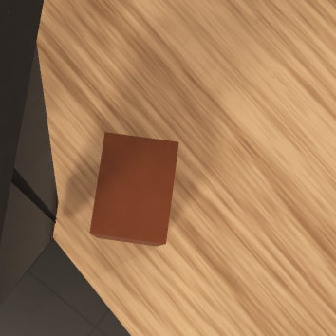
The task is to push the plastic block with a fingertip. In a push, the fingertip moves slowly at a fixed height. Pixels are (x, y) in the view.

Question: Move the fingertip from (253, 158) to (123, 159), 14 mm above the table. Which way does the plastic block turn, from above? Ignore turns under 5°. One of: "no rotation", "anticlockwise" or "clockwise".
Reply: anticlockwise
